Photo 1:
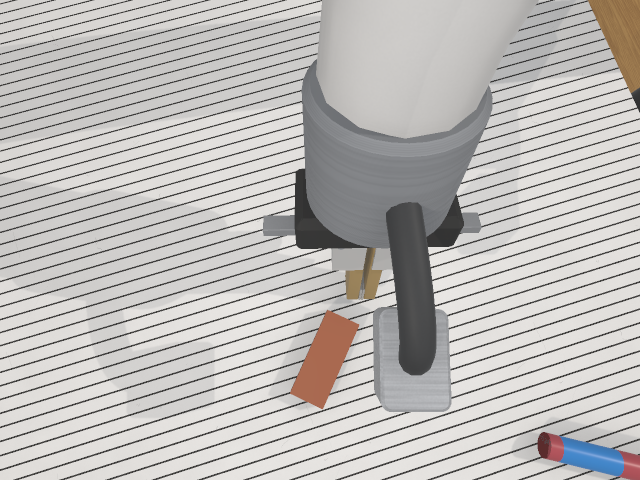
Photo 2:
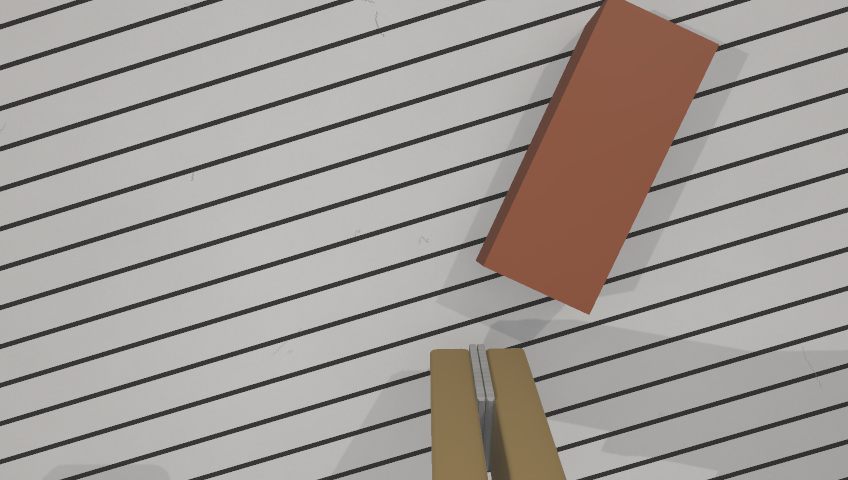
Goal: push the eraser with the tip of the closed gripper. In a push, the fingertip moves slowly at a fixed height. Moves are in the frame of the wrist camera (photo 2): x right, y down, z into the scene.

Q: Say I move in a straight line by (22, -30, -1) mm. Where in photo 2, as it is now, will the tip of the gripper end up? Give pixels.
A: (578, 243)

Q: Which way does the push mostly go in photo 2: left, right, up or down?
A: up

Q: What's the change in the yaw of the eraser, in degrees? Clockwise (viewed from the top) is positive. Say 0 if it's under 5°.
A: -17

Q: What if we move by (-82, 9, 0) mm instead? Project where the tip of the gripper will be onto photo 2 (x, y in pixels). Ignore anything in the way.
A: (101, 419)

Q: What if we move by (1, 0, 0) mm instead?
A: (478, 378)
